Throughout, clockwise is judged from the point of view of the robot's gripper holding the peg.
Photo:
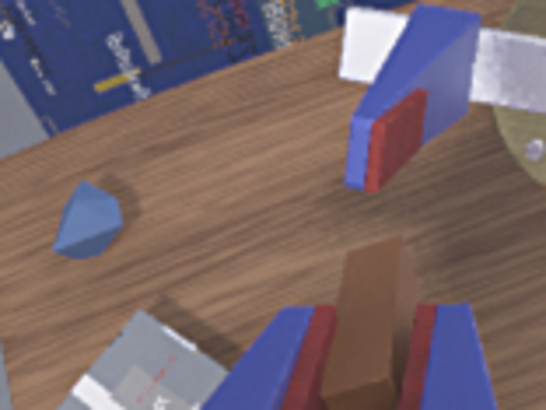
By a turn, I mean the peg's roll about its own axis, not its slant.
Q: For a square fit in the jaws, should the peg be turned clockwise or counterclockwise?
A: Clockwise
